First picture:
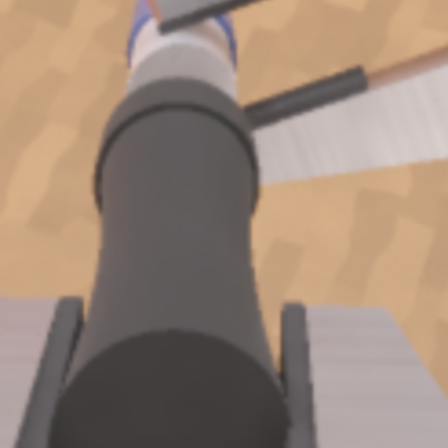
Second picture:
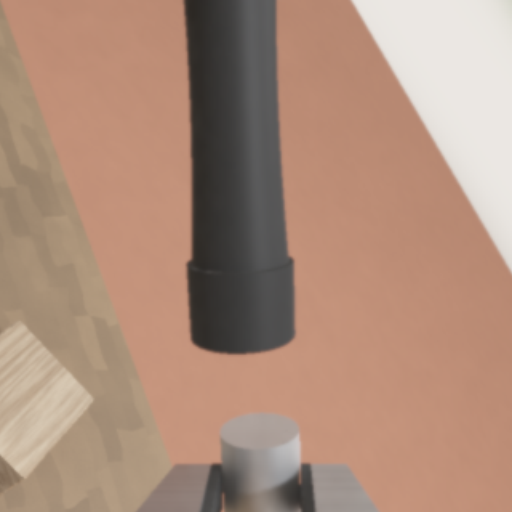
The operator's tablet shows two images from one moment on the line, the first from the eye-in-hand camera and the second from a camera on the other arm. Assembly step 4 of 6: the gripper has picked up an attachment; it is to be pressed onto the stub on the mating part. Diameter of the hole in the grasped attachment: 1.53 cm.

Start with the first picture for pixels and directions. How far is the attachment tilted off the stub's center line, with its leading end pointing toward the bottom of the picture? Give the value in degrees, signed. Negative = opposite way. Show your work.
Leading end at (177, 151)
50 mm back along its center line: (175, 294)
If it were straight, that would be at (175, 294)
The difference has a component of 0.0 px toward the top of the picture
At about 10.61 px/mm, that's 0.0 / 10.61 = 0.0 mm
Its rear end leans asin(0.0 / 50) = 0° that way
Answer: 0

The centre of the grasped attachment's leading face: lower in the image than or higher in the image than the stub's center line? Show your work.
Leading end at (177, 151), stub at (181, 97)
Gap along the axis ≈ 17.9 mm
Pushed straight on, it lands at (178, 117)
Its miss has a component of 20.1 px toward the bottom of the picture
Scale that way ≈ 7.24 px/mm
Offset = 20.1 / 7.24 = 2.8 mm
Answer: lower
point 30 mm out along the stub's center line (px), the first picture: (180, 155)
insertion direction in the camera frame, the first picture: [-0.05, -0.12, 0.99]
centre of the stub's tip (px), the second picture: (259, 430)
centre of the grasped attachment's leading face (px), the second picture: (243, 336)
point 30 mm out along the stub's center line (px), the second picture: (254, 273)
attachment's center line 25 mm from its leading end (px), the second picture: (237, 199)
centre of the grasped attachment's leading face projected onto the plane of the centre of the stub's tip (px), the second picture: (246, 427)

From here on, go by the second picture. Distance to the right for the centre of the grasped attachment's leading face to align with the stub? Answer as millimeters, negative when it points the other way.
2.4
